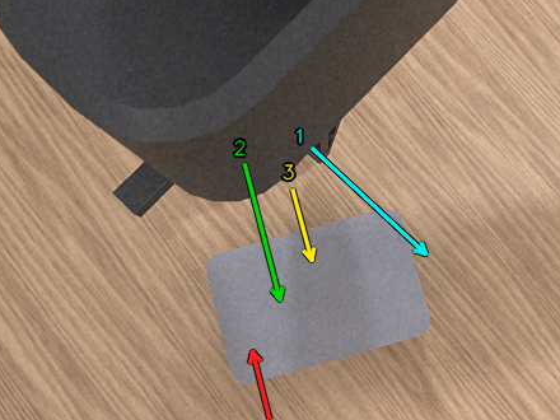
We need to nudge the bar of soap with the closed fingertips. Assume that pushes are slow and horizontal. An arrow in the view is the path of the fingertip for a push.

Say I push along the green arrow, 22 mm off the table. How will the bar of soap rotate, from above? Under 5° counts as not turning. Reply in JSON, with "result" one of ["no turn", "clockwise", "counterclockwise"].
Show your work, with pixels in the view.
The push goes from [244, 165] to [279, 299].
In the view, it goes mostly down.
The center of mass is at [318, 294].
The push's line passes left of the center of mass.
Pushing down, left of the center of mass, turns it counterclockwise.
Answer: {"result": "counterclockwise"}
